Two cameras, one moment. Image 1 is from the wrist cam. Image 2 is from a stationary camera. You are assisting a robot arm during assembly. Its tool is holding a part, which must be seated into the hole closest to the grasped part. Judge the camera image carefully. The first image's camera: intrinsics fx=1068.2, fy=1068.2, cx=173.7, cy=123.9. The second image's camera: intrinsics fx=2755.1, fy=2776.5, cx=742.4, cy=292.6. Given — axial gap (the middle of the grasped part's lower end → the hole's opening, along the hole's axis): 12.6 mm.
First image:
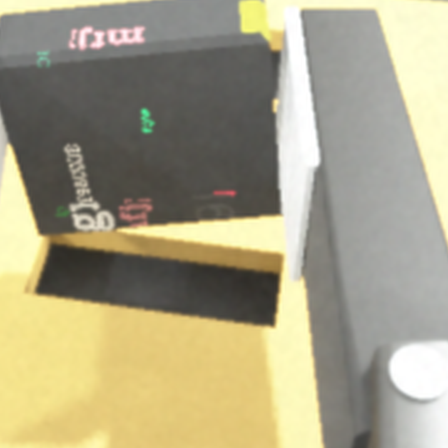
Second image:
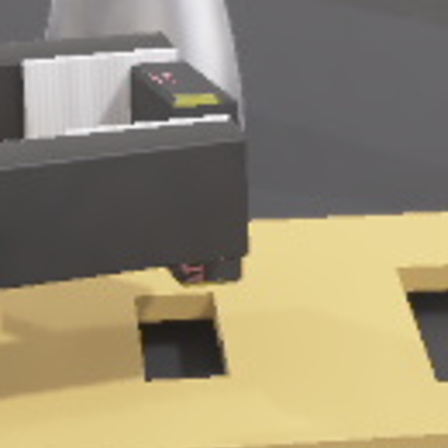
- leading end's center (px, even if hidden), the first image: (161, 202)
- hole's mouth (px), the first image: (156, 272)
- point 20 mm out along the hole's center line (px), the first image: (154, 170)
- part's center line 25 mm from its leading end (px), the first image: (132, 51)
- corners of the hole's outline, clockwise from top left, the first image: (47, 221), (285, 252), (276, 328), (23, 293)
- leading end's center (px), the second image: (188, 262)
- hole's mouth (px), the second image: (180, 335)
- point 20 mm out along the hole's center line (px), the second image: (176, 217)
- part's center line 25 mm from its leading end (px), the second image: (182, 106)
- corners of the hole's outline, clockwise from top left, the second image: (134, 296), (213, 292), (230, 376), (145, 381)
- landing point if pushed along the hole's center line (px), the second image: (190, 335)
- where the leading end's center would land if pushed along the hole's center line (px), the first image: (161, 264)
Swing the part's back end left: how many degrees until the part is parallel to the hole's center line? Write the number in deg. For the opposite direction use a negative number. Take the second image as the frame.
0
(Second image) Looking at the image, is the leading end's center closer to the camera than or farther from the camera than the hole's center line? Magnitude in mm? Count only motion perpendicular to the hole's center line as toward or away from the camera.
closer, 0.4 mm
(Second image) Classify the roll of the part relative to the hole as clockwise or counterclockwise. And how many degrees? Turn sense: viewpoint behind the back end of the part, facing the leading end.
counterclockwise, 10 degrees
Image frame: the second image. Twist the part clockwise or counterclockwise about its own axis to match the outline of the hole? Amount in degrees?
clockwise, 10 degrees
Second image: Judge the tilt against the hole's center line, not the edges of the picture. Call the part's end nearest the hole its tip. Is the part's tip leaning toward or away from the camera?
It's leaning toward the camera.
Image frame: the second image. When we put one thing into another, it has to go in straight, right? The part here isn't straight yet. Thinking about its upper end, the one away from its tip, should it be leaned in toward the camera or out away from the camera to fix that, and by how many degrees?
In toward the camera, 7 degrees.
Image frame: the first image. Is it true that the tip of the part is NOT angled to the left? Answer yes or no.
yes
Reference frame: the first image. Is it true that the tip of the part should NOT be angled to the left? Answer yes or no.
no
